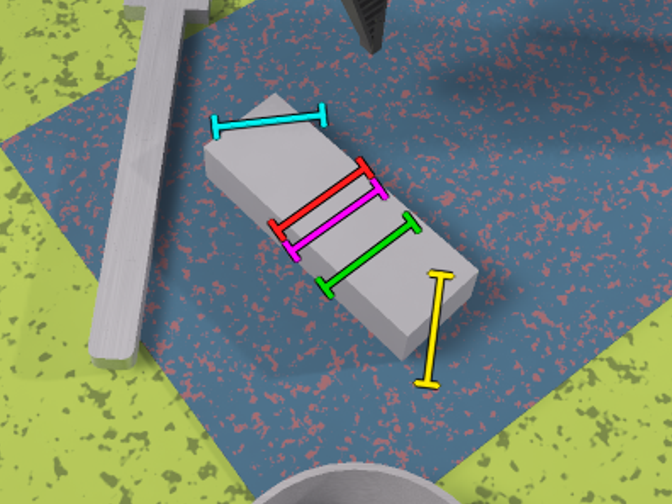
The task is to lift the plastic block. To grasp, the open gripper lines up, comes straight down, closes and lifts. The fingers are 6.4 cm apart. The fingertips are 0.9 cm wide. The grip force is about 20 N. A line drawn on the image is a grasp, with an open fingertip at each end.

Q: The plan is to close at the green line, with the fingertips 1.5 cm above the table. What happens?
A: It's held firmly, and lifts cleanly.
